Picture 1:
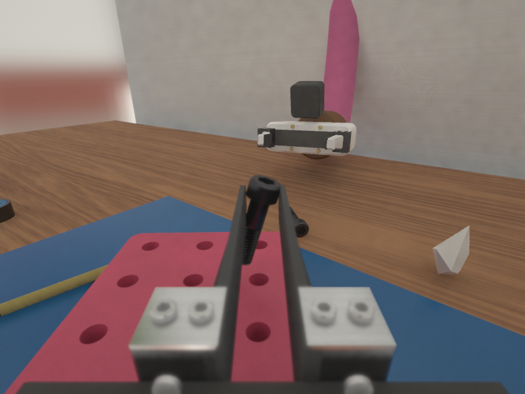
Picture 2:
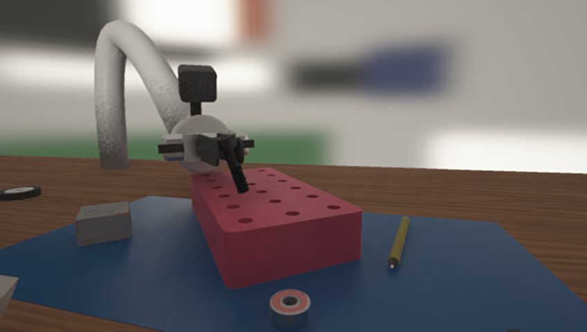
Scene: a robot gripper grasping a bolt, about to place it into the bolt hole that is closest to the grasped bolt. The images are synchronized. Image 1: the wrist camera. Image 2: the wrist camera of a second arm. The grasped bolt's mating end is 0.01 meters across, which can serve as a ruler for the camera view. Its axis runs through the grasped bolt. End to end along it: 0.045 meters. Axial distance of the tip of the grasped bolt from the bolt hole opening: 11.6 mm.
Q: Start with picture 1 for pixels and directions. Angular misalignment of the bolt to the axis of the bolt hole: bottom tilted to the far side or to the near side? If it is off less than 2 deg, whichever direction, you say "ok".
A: ok
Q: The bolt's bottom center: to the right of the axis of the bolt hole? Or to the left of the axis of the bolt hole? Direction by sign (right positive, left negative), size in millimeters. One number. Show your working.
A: Bottom at [242, 259], bolt hole at [258, 279]
Gap along the axis ≈ 11.6 mm
Pushed straight in, it lands at [243, 278]
Its miss has a component of 15.4 px left
Scale that way ≈ 1.87 px/mm
Offset = 15.4 / 1.87 = 8.2 mm
Answer: -8.2
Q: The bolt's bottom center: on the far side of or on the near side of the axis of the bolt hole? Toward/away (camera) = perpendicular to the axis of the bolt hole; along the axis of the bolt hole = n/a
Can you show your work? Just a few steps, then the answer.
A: Picture 1: bottom at [242, 259], bolt hole at [258, 279]
Picture 2: bottom at [243, 191], bolt hole at [233, 206]
Let g be the gap along the axis, d the offset away from picture 1's camera, and s the offset to the right in picture 1
s ≈ -8.2 mm
In picture 1 it looks 10.0 mm out along the axis: 0.79 g + 0.61 d + 0.02 s = 10.0
In picture 2 it looks 11.2 mm out along the axis: 0.96 g - 0.28 d - 0.08 s = 11.2
Solving: g = 11.5 mm, d = 1.8 mm
Answer: Far side
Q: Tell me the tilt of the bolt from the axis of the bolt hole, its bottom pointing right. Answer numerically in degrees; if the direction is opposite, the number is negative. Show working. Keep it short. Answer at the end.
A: Bottom at [242, 259]
30 mm back along its center line: [257, 209]
If it were straight, that would be at [240, 207]
The difference has a component of 17.5 px right
At about 2.06 px/mm, that's 17.5 / 2.06 = 8.5 mm
Its back end leans asin(8.5 / 30) = 16° that way, so its bottom points left
Answer: -16
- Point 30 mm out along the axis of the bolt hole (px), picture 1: [257, 229]
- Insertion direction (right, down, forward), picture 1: [0.01, 0.92, 0.38]
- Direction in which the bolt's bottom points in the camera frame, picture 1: [-0.27, 0.89, 0.37]
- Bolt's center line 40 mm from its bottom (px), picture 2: [227, 143]
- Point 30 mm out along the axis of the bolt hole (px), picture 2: [231, 169]
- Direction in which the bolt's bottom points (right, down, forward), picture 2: [0.27, 0.92, 0.28]
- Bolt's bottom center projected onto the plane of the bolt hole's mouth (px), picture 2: [244, 205]
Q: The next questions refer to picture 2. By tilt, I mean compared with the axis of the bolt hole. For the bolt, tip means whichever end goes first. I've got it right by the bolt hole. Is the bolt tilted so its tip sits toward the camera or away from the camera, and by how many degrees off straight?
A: Tip away from the camera, 4°
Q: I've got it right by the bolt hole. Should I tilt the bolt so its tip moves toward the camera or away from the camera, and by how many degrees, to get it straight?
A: Tip toward the camera, 4°
